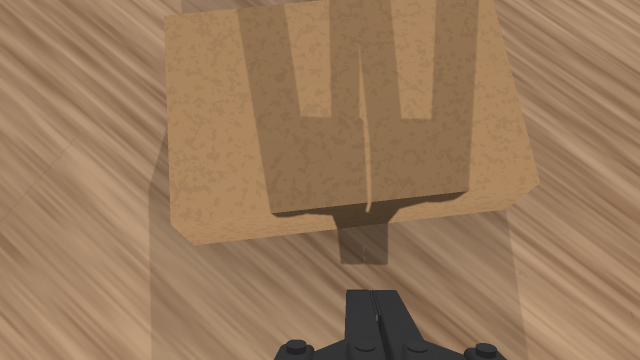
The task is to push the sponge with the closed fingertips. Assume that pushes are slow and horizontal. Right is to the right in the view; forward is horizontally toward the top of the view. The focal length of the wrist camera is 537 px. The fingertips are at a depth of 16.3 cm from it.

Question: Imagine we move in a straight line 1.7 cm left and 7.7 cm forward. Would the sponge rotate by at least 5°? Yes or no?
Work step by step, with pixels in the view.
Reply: The push goes from (371, 310) to (315, 83).
In the view, it goes mostly up.
The center of mass is at (340, 115).
The push's line passes left of the center of mass.
Pushing up, left of the center of mass, turns it clockwise.
Answer: Yes

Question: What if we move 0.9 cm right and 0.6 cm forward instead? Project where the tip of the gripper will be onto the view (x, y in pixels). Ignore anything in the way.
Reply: (400, 290)

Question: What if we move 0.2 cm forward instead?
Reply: (370, 303)
